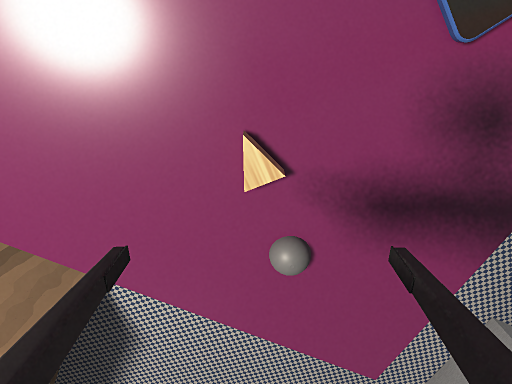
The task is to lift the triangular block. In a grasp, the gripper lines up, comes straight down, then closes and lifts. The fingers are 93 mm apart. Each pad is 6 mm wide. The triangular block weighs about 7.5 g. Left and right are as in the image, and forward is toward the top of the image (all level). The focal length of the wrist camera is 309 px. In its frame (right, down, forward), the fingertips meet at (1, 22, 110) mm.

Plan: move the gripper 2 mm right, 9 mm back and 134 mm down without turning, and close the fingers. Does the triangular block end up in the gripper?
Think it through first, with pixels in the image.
Open fingertips: (201, 164) and (322, 164)
Their height above the table: 14 mm
Way in: clear.
The fingers overlap it by 4 mm from their tips.
Width at the pads: 26 mm
Once gripped, the pads press on it about 20° from head-on.
Weight: about 7.5 g
Center of mass: (257, 165), 2 mm horizontally from the middle of where it's gripped
The pads can hold that.
Answer: Yes.

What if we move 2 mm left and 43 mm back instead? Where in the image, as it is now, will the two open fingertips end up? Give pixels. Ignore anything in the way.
(140, 342) and (366, 343)

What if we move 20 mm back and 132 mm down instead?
(199, 178) and (318, 178)

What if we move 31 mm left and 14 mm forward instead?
(32, 218) and (303, 219)

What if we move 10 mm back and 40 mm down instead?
(164, 225) and (354, 225)

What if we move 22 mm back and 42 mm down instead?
(167, 243) and (349, 243)

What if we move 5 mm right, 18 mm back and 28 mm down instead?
(170, 251) and (370, 251)
